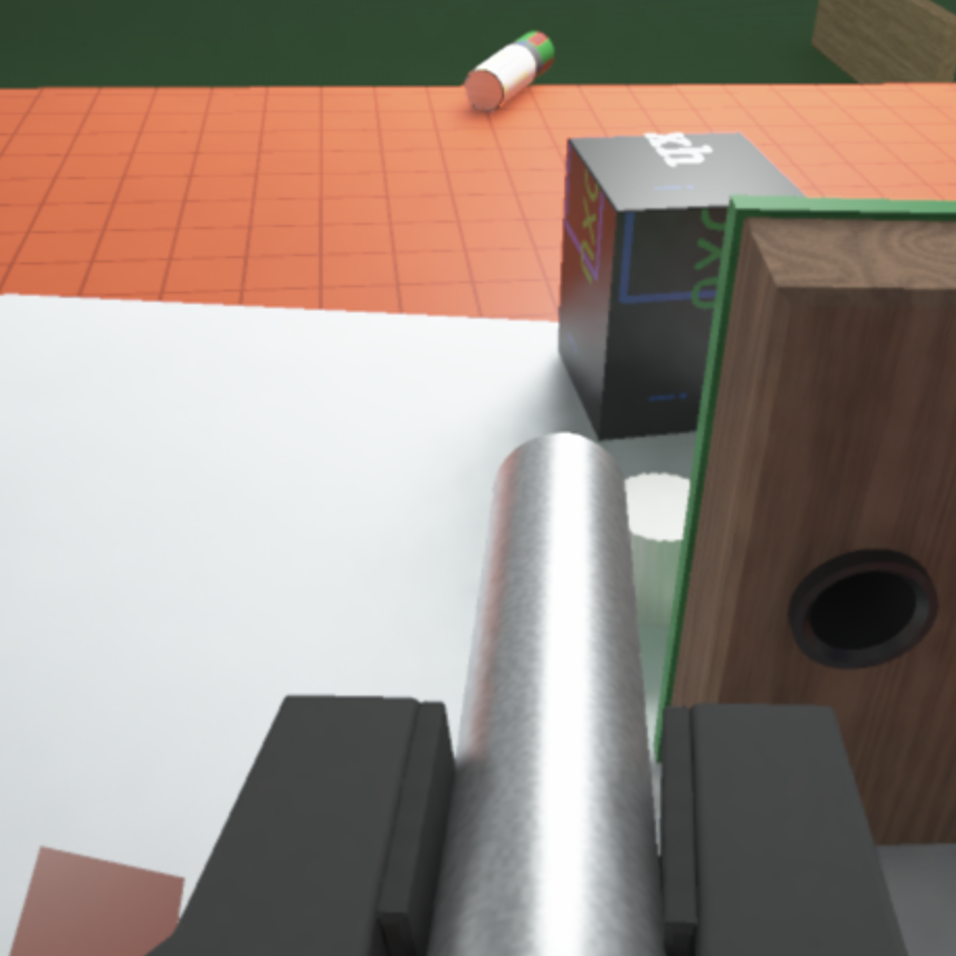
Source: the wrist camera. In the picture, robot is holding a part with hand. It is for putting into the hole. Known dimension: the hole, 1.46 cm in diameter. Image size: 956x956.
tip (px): [559, 494]
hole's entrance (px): [865, 617]
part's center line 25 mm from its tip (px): [556, 629]
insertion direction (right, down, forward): [-0.07, -0.59, 0.80]
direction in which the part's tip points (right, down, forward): [0.00, -0.45, 0.89]
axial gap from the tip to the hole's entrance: 11 mm
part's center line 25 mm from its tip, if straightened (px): [576, 664]
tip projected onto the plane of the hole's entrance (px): [554, 437]
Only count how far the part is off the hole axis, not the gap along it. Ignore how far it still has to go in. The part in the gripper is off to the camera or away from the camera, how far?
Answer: To the camera, 42 mm.
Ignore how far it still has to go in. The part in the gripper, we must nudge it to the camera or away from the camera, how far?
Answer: Away from the camera, 42 mm.
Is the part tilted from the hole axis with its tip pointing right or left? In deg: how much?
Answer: right, 1.2°
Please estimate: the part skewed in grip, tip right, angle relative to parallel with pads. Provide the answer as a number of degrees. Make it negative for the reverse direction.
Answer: -3.4
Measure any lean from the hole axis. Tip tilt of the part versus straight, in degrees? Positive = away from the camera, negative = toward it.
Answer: +10.1°
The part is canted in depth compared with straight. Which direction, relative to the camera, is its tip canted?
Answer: Away from the camera
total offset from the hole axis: 52 mm
